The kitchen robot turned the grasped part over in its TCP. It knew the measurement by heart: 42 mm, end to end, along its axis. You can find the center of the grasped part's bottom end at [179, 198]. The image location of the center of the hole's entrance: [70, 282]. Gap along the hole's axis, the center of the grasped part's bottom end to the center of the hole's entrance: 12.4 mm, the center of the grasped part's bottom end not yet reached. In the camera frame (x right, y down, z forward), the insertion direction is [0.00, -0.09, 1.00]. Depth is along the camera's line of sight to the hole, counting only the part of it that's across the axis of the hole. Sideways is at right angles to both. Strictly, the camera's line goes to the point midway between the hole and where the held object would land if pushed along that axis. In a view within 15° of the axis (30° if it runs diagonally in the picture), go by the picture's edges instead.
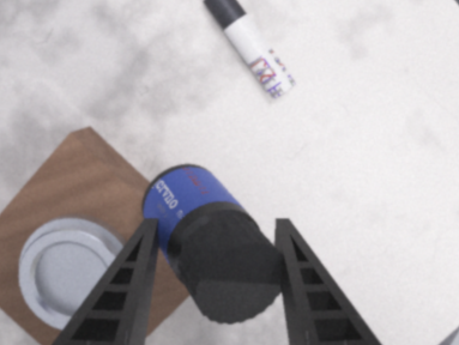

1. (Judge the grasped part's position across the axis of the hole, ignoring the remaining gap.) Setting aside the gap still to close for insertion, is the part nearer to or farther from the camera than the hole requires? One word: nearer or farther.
nearer
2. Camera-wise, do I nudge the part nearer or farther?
farther
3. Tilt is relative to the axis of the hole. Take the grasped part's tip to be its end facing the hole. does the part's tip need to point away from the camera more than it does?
yes
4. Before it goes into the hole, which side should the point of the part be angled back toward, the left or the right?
It should be angled back toward the right.
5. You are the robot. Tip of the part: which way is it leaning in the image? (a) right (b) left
b
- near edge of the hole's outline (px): [88, 251]
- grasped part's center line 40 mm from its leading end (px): [238, 279]
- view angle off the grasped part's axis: 33.3 degrees
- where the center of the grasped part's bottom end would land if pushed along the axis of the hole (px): [182, 190]
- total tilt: 27.7 degrees
